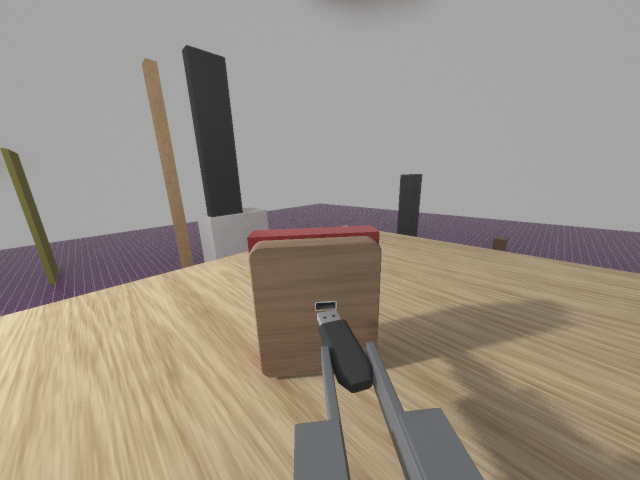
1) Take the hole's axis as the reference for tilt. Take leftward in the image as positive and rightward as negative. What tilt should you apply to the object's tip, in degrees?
-10°
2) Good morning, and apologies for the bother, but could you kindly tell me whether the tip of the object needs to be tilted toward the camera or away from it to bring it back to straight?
Away
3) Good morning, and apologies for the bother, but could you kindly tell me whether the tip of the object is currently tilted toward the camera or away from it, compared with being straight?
Toward
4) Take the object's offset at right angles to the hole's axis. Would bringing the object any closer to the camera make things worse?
No
